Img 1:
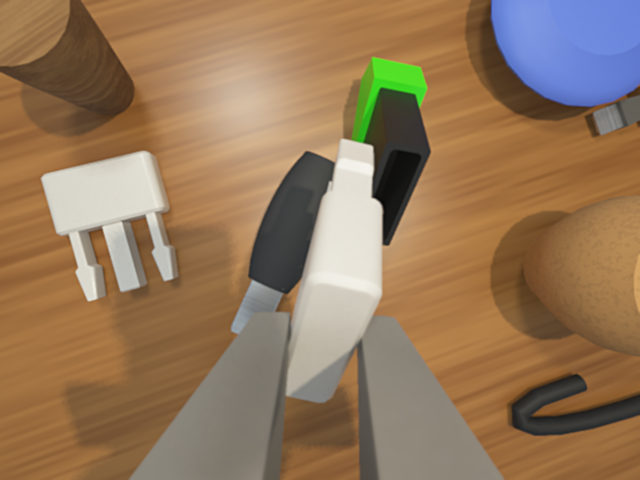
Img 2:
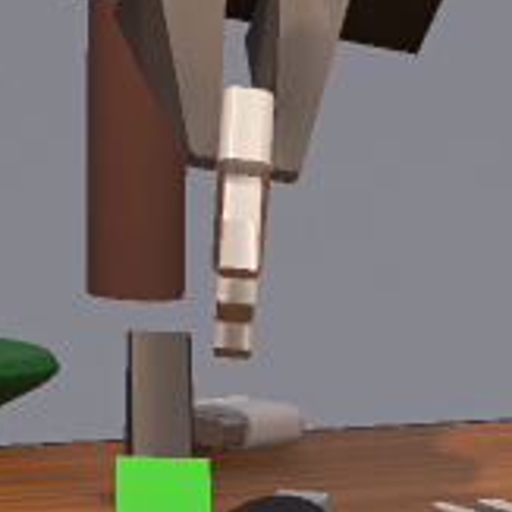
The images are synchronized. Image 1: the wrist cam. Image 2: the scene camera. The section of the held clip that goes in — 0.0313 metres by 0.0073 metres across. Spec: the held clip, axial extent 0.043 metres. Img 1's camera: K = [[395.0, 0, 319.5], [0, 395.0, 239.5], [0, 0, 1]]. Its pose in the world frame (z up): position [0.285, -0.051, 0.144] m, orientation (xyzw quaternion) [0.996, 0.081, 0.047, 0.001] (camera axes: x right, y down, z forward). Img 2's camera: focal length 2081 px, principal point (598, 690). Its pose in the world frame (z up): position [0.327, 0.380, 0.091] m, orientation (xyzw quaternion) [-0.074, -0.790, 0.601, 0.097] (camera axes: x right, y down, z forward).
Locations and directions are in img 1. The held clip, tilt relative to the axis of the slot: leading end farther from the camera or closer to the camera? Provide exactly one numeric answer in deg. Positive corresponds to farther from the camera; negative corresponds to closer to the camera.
+3
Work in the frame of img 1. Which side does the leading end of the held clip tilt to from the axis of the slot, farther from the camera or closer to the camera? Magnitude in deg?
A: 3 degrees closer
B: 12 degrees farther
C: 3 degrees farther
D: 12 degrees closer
C
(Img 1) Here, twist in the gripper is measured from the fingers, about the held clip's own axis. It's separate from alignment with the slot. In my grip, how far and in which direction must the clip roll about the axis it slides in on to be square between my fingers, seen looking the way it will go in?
10° counterclockwise
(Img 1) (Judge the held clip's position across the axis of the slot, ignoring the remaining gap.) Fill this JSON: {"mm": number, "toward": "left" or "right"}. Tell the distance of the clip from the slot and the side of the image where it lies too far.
{"mm": 11.7, "toward": "left"}
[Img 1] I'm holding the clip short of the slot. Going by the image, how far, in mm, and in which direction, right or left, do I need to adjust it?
11.7 mm, right
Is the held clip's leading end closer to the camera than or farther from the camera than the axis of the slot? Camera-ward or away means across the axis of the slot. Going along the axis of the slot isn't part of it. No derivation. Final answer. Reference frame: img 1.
closer
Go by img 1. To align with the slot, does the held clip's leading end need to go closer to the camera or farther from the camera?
farther
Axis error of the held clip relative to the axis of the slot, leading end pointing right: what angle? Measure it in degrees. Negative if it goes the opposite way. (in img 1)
+4
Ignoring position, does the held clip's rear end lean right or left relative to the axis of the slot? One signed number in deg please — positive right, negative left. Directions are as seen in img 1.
-4
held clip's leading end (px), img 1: (342, 194)
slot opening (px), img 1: (388, 200)
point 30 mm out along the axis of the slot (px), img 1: (397, 284)
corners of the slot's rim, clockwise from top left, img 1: (391, 148), (423, 154), (385, 241), (359, 237)
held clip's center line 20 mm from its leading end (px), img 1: (334, 252)
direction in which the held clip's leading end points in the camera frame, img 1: [0.12, -0.67, 0.73]
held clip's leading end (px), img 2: (235, 314)
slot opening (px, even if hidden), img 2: (156, 390)
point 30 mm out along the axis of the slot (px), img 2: (153, 271)
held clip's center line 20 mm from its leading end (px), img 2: (239, 234)
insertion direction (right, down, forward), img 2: [0.12, 0.87, -0.49]
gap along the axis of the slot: 12.4 mm
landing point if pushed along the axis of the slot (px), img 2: (237, 364)
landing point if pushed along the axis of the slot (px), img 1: (342, 164)
